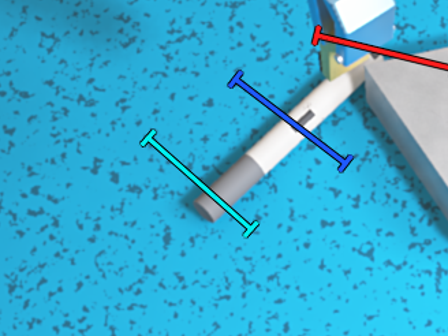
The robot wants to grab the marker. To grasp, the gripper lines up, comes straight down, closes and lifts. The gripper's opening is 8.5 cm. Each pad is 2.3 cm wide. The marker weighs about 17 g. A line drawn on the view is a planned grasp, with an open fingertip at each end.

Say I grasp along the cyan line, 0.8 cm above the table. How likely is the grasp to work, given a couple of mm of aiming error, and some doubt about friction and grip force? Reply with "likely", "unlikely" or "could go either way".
likely
